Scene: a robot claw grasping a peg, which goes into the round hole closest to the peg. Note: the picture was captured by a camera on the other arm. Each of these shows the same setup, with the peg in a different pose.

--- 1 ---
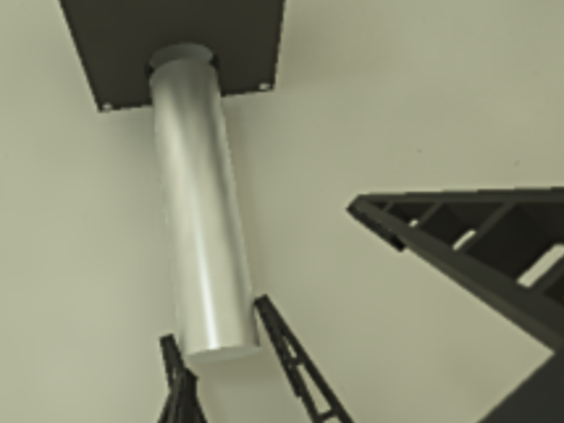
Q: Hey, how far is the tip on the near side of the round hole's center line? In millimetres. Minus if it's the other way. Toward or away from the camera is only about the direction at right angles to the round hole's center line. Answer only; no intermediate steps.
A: 0
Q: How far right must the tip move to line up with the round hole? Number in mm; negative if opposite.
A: 0

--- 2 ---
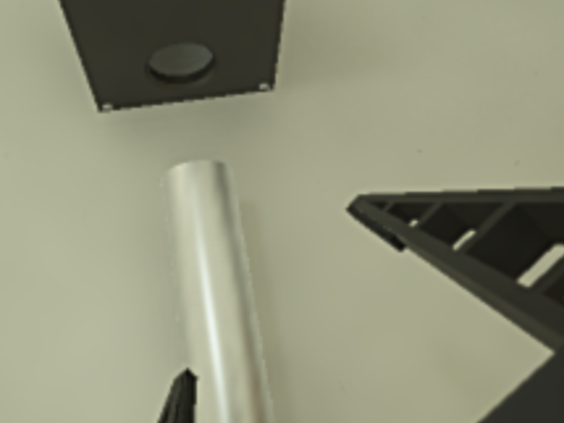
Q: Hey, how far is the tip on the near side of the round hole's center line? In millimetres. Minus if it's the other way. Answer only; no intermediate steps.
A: 0

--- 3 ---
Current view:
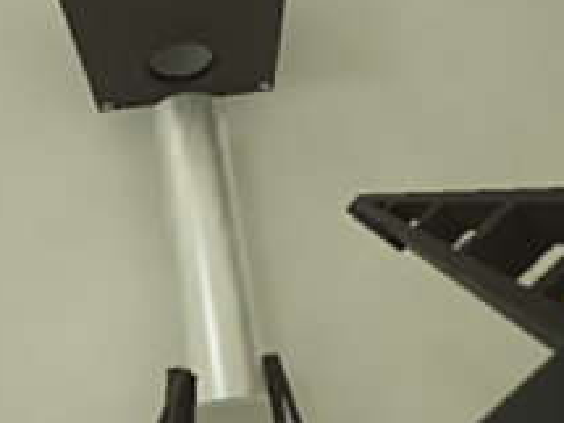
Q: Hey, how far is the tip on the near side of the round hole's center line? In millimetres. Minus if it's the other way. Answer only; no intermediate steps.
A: 0
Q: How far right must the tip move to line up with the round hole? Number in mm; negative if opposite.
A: 0

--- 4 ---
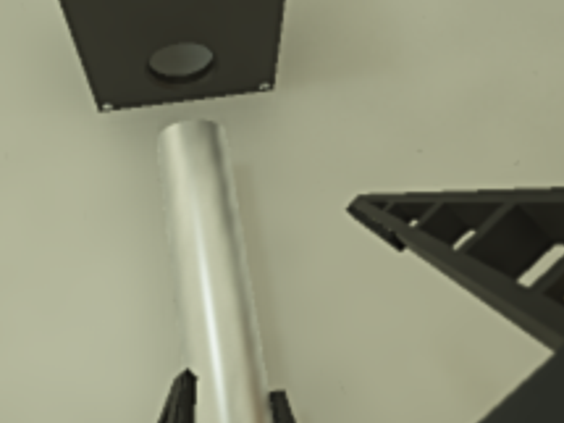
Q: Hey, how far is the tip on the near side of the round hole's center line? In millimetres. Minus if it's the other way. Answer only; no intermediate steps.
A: 0
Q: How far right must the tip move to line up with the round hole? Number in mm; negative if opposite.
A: 0
